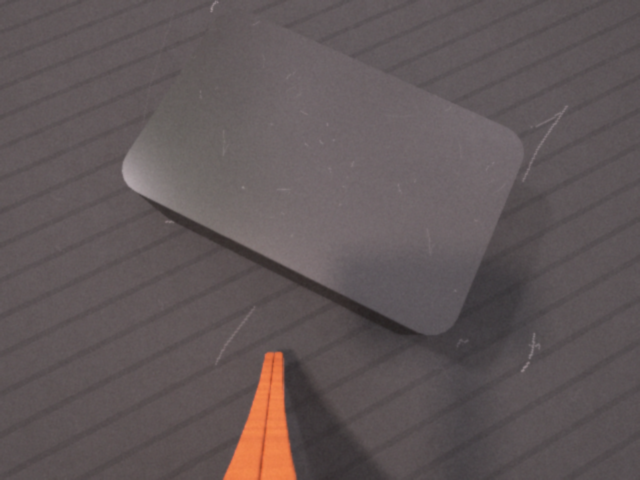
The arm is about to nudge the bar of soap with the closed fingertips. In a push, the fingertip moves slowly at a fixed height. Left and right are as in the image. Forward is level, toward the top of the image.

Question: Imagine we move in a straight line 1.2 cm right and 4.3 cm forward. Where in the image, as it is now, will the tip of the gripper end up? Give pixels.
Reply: (318, 210)

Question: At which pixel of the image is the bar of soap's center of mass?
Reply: (324, 177)

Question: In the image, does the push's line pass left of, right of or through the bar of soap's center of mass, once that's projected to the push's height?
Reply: Through it

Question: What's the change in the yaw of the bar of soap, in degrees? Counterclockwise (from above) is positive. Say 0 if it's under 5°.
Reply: 0
